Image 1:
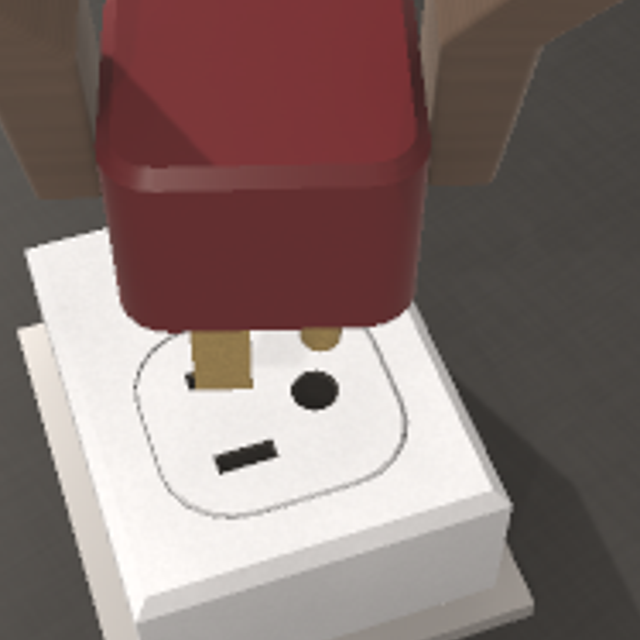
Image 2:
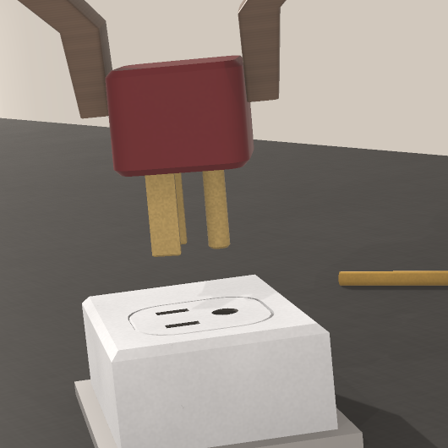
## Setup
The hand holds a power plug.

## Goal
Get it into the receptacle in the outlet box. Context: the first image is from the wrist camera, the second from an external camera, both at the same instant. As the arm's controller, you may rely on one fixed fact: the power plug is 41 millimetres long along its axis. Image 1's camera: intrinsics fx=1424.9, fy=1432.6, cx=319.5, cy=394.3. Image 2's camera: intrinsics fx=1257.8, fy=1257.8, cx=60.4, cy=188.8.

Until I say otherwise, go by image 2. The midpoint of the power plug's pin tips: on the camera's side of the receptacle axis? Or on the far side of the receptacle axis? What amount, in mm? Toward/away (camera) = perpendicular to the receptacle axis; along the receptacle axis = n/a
1.8 mm to the camera's side
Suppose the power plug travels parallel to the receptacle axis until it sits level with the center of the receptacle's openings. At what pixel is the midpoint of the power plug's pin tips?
(200, 316)
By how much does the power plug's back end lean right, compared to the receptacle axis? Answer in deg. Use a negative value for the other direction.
1
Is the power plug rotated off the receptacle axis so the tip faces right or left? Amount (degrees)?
1° left
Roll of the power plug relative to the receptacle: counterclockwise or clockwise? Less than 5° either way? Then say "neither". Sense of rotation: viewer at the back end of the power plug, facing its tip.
Clockwise
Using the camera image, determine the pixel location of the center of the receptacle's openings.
(199, 315)
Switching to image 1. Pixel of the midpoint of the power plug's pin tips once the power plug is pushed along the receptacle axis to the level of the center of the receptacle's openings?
(272, 415)
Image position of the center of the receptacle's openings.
(270, 403)
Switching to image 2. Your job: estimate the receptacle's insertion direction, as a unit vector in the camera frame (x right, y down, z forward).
[0.11, 0.98, 0.13]
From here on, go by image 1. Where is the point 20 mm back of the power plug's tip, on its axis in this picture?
(265, 221)
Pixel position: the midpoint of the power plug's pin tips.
(268, 338)
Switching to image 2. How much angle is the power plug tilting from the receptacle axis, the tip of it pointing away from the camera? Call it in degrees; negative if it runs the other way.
0
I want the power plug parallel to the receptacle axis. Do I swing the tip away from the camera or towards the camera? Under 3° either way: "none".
none
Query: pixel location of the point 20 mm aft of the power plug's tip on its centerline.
(185, 160)
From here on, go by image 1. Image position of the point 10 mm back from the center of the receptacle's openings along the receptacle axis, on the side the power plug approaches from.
(267, 355)
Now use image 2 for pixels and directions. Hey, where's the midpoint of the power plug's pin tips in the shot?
(193, 248)
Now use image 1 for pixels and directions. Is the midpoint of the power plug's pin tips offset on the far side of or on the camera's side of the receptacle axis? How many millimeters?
1.7 mm to the camera's side
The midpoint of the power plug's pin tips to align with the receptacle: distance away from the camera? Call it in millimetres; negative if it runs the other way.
1.7
